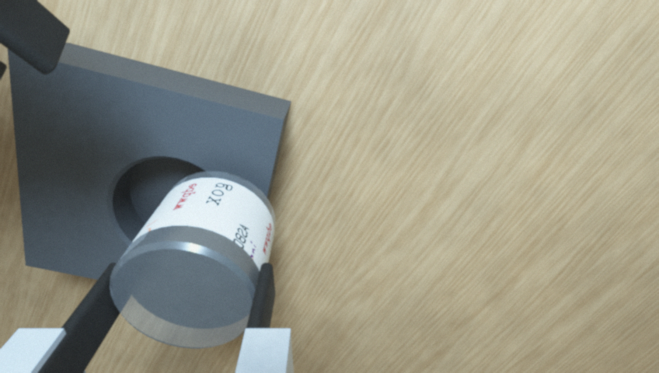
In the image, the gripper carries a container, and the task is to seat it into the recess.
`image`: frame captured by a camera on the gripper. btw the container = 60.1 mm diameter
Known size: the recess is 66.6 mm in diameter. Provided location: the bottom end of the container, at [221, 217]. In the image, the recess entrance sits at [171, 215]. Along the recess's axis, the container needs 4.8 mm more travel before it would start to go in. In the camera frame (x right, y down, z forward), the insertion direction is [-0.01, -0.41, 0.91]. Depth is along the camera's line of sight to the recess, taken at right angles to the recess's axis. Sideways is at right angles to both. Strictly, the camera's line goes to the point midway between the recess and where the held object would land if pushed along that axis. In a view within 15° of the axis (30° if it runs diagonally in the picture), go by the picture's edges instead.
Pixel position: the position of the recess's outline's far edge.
[146, 255]
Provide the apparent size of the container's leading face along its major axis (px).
104
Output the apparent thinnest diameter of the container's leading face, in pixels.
82
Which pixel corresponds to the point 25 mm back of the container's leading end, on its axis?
[208, 246]
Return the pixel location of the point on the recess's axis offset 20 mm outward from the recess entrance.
[156, 234]
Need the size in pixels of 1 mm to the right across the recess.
1.9
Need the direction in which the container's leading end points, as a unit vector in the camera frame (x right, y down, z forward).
[0.00, -0.49, 0.87]
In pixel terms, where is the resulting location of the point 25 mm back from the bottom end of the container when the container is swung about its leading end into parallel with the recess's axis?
[208, 243]
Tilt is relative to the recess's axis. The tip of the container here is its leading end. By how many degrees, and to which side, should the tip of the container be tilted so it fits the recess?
3° to the right
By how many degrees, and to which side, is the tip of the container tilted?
3° to the left
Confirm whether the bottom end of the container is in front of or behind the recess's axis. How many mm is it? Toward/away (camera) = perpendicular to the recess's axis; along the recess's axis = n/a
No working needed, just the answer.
17.8 mm in front
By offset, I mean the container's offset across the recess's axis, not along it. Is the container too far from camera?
No
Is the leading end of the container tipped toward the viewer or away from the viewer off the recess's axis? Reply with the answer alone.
Toward
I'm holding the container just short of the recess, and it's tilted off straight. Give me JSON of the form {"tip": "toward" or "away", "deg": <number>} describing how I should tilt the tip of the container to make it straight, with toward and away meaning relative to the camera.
{"tip": "away", "deg": 4}
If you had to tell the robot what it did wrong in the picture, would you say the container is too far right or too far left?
I'd say it's too far right.
